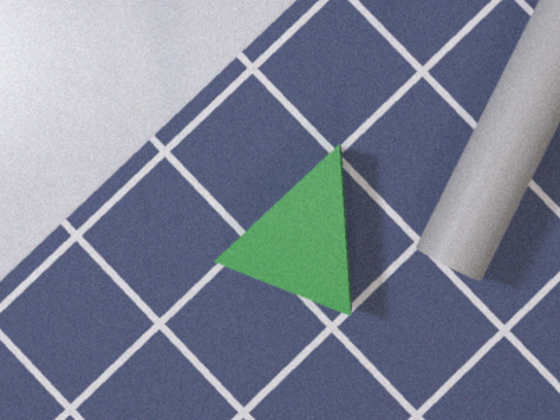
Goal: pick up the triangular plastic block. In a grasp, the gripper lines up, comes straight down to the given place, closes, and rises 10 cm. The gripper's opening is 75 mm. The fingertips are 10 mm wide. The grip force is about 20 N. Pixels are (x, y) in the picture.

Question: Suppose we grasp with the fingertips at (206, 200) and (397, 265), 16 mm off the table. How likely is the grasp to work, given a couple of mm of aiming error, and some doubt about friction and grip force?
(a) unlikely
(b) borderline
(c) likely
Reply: b
